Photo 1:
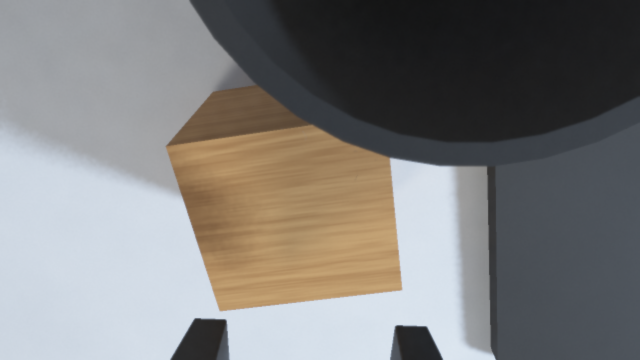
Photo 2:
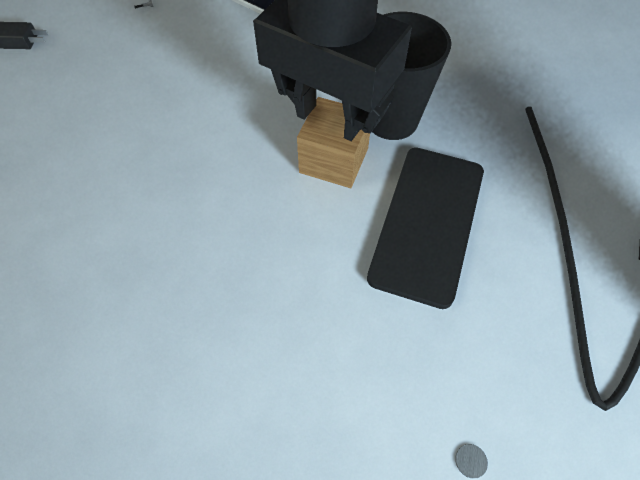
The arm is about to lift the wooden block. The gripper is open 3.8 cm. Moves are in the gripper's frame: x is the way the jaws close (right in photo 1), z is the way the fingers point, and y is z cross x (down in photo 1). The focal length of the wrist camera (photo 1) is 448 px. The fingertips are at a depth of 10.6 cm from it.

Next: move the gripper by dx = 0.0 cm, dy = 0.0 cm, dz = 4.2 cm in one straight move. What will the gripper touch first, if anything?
The wooden block
